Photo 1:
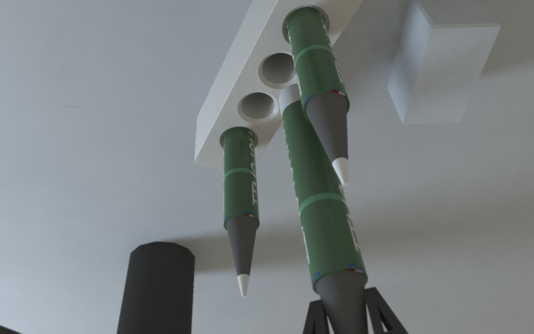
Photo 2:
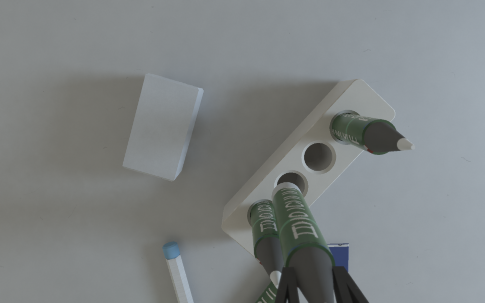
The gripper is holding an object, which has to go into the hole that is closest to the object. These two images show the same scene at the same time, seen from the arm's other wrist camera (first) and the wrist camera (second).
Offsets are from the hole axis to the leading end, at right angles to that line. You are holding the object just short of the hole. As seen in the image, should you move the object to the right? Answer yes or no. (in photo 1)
No

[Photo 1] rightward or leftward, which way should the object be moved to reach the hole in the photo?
leftward

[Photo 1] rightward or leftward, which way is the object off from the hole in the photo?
rightward

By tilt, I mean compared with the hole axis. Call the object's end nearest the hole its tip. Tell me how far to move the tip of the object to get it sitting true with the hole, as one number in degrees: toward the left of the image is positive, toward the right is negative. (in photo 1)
-1.5°
